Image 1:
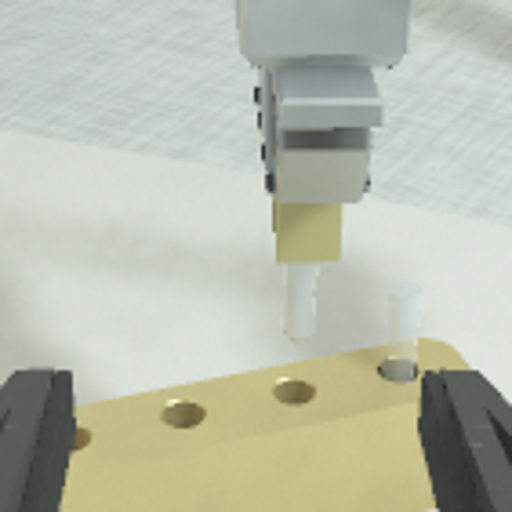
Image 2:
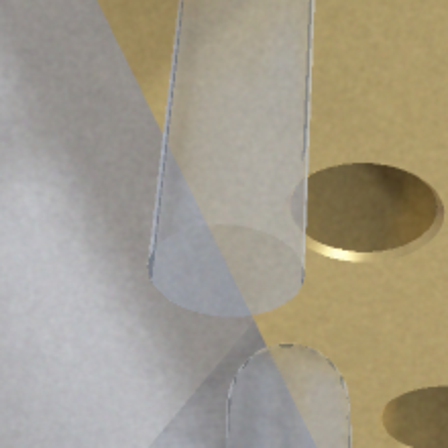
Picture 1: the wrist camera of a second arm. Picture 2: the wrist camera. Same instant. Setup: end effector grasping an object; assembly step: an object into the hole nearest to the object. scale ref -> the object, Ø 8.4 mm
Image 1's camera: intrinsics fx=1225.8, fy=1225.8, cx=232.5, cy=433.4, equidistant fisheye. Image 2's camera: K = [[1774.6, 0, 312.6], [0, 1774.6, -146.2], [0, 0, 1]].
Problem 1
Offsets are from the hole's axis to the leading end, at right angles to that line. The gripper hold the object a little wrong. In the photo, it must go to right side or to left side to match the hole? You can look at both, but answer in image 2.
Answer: Right side
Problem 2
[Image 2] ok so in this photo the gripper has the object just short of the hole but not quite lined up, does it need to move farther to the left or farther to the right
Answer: farther to the right
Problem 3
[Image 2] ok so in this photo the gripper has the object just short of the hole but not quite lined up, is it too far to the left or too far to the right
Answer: too far to the left
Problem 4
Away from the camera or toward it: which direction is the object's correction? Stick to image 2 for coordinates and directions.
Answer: Away from the camera.
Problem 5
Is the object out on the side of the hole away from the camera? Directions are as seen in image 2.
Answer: No
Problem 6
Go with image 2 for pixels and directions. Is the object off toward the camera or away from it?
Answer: toward
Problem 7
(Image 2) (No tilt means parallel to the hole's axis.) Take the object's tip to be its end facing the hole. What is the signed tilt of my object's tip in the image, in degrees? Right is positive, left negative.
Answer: -2.3°
